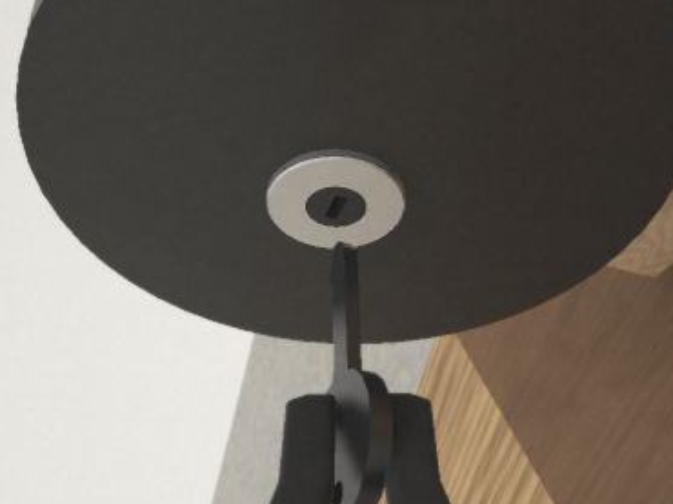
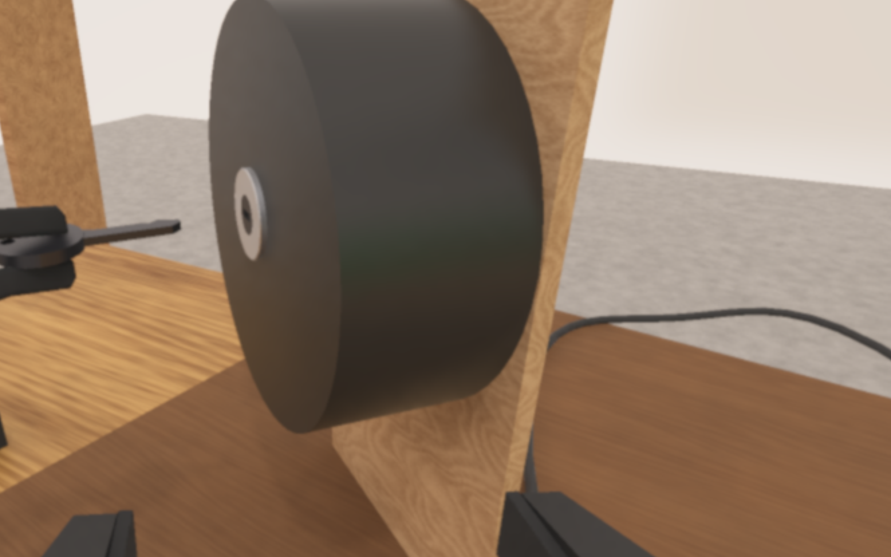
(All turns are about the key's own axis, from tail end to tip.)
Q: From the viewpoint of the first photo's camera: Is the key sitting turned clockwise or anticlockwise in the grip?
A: Clockwise
